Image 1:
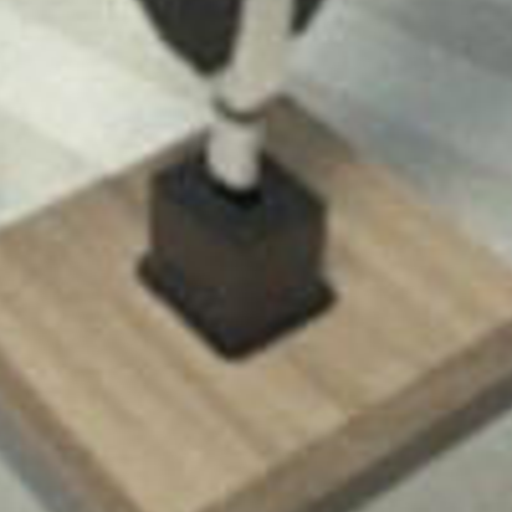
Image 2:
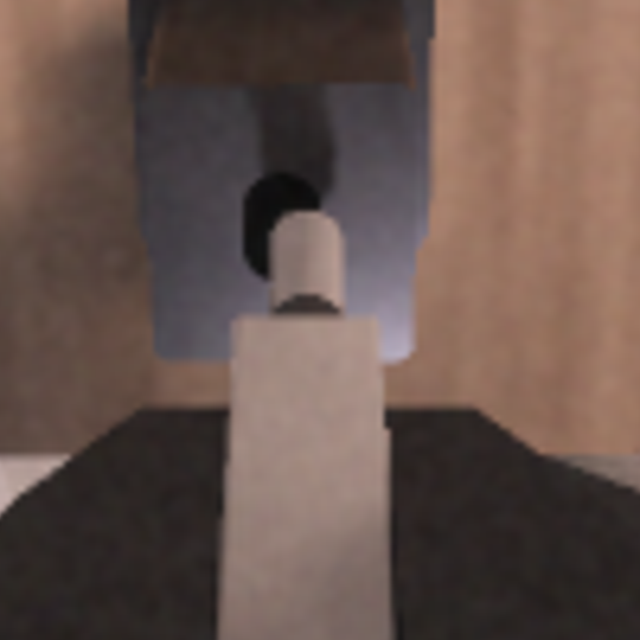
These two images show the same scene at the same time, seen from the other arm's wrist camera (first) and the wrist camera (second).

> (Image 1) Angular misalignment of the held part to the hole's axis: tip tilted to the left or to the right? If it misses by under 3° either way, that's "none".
none
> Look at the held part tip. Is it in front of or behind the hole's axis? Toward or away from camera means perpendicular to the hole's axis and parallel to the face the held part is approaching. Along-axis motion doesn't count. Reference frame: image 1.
In front
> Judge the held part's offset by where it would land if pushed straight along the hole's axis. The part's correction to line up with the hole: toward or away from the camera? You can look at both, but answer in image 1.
Away
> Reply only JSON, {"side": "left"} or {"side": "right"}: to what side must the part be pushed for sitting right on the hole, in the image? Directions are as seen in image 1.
{"side": "right"}
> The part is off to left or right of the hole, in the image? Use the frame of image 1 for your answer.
Left
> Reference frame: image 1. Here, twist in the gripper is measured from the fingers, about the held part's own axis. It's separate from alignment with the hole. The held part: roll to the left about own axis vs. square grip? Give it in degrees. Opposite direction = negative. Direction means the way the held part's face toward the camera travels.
0
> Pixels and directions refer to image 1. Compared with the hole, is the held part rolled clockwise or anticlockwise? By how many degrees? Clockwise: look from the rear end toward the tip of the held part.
0°
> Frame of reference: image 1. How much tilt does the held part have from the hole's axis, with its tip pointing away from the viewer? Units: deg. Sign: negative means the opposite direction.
0
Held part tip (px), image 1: (233,170)
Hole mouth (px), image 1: (238,191)
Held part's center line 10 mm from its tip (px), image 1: (235,108)
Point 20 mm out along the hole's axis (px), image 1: (243,68)
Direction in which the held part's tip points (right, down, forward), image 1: [0.01, 0.81, 0.58]
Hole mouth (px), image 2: (281,228)
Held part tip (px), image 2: (307,259)
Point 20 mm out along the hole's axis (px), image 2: (278,417)
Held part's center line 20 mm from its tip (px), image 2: (307,461)
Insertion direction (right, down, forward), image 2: [0.06, -0.43, 0.90]
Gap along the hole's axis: 4.8 mm
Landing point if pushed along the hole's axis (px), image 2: (306,220)
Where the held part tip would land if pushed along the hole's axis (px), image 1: (231,198)
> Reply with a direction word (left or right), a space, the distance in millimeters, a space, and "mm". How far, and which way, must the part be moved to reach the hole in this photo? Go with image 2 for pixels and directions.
left 1.5 mm
